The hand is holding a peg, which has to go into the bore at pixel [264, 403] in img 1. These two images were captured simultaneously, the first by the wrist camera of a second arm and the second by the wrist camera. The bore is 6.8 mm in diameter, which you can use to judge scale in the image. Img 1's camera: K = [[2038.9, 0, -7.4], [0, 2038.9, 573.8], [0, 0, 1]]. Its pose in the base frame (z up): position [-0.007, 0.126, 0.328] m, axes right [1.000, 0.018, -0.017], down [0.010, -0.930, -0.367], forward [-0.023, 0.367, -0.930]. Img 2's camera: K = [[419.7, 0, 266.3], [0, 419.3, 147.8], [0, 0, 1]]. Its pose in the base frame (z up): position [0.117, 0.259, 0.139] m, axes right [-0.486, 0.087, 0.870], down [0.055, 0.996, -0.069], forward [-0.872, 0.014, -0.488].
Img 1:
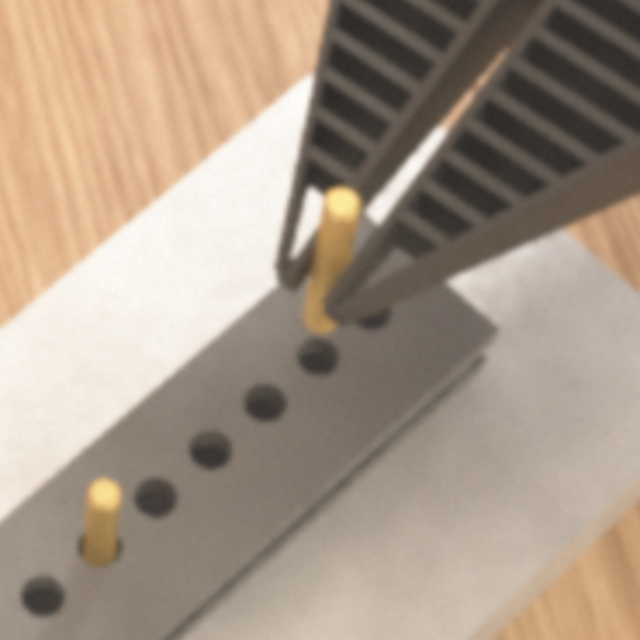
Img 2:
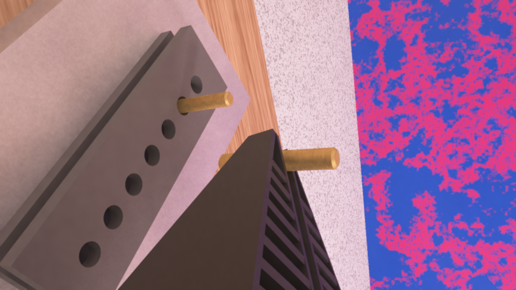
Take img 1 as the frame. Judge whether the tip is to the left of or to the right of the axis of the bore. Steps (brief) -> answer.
Tip at (320,320), bore at (264,403)
Gap along the axis ≈ 35.5 mm
Pushed straight in, it lands at (290,431)
Its miss has a component of 31.5 px to the right
Scale that way ≈ 6.48 px/mm
Offset = 31.5 / 6.48 = 4.9 mm
Answer: right
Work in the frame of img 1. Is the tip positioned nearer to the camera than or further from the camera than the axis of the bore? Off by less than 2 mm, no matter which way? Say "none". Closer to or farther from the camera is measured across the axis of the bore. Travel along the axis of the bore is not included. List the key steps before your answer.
Img 1: tip at (320,320), bore at (264,403)
Img 2: tip at (222,163), bore at (134,184)
Let g be the gap along the axis, d the offset away from img 1's camera, and s the offset to the right in img 1
s ≈ 4.9 mm
In img 1 it looks 12.8 mm out along the axis: 0.46 g + 0.89 d - 0.01 s = 12.8
In img 2 it looks 21.1 mm out along the axis: 0.68 g - 0.11 d - 0.72 s = 21.1
Solving: g = 35.6 mm, d = -4.0 mm
Answer: nearer
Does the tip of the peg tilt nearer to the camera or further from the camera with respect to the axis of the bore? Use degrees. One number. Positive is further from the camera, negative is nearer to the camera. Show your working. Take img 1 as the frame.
Tip at (320,320)
20 mm back along its center line: (334,243)
If it were straight, that would be at (341,245)
The difference has a component of 0.6 px further from the camera
At about 6.69 px/mm, that's 0.6 / 6.69 = 0.1 mm
Its rear end leans asin(0.1 / 20) = 0° that way
Answer: 0
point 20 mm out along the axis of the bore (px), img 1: (279,342)
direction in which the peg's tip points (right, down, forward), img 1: [0.06, 0.38, 0.92]
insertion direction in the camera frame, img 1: [0.02, 0.37, 0.93]
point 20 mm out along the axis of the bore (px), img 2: (185,182)
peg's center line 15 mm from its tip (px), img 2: (276,161)
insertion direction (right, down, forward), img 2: [-0.87, 0.07, 0.49]
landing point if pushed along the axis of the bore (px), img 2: (122,169)
